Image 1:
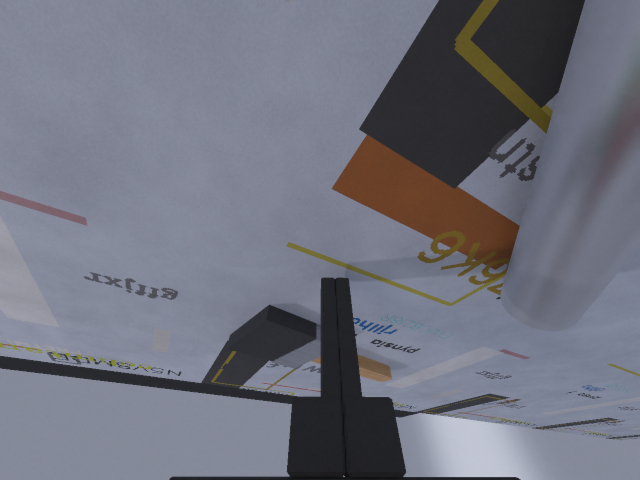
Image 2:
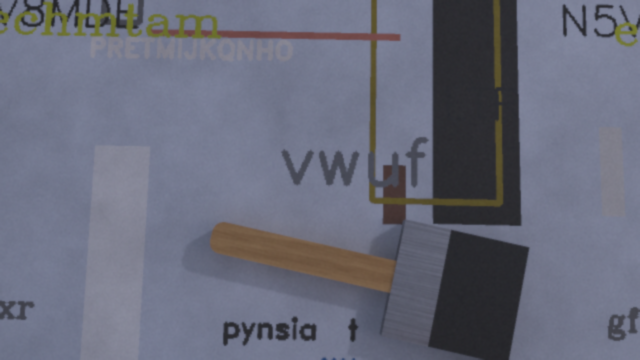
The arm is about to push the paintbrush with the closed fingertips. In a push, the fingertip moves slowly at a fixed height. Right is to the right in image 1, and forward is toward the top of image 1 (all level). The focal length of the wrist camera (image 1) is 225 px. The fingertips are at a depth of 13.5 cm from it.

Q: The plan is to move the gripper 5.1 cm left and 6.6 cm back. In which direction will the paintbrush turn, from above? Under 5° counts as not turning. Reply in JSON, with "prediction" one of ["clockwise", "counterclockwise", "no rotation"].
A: {"prediction": "counterclockwise"}
